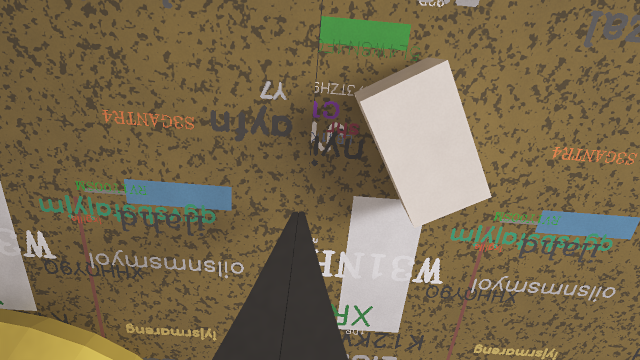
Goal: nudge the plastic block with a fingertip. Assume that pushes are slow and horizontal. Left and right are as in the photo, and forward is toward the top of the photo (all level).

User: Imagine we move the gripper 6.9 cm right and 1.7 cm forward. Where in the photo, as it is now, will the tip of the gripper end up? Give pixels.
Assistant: (457, 178)

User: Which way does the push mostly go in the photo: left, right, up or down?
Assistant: right

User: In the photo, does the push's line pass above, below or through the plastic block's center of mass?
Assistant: Below it

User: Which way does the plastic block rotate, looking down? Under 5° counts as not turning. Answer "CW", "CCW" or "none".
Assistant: CCW

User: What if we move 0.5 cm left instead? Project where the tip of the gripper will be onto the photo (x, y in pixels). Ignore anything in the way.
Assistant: (286, 215)

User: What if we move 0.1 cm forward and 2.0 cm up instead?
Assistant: (296, 236)

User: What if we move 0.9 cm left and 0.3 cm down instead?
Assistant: (279, 212)

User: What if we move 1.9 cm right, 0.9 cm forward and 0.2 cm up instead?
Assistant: (342, 199)

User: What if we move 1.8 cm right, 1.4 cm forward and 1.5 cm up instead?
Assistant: (342, 200)
